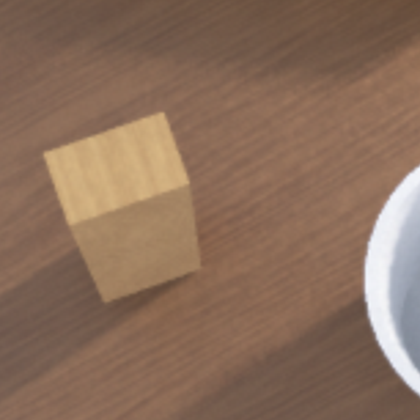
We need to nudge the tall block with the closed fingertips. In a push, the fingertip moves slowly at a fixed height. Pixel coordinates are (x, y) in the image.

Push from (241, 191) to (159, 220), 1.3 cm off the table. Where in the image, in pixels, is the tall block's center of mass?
(130, 217)

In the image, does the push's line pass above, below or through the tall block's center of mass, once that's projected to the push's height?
Above it

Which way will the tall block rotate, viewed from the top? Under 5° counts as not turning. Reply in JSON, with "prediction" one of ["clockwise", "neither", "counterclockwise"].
{"prediction": "counterclockwise"}
